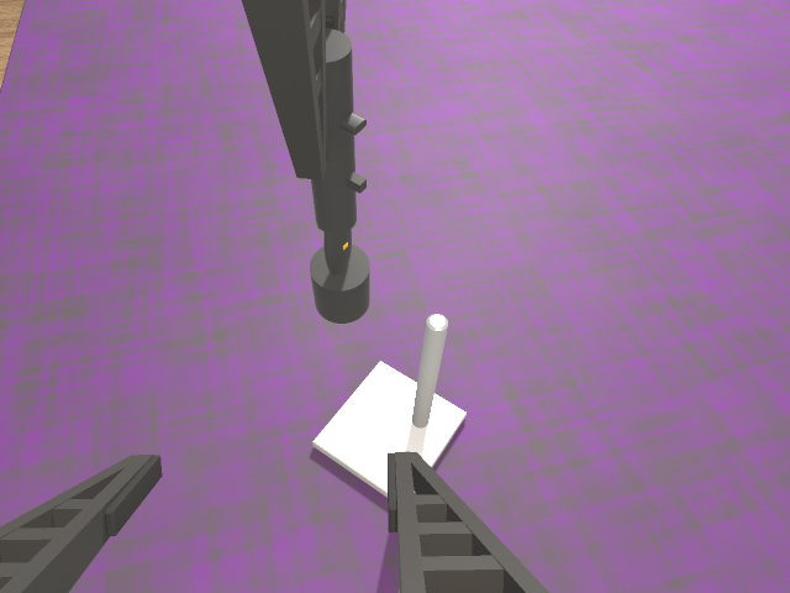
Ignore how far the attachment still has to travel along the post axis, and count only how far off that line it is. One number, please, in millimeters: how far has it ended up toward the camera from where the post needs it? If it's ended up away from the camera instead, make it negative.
+3 mm
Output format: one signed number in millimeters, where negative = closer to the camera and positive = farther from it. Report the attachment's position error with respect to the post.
-3
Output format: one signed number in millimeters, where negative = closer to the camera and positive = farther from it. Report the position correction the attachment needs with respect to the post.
3
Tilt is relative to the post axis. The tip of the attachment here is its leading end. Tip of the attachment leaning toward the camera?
No
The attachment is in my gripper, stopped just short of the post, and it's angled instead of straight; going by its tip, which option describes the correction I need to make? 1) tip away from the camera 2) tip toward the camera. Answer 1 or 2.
2
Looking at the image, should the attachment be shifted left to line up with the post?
No
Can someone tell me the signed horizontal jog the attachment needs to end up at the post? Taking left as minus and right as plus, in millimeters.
+28 mm
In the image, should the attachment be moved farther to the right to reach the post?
Yes
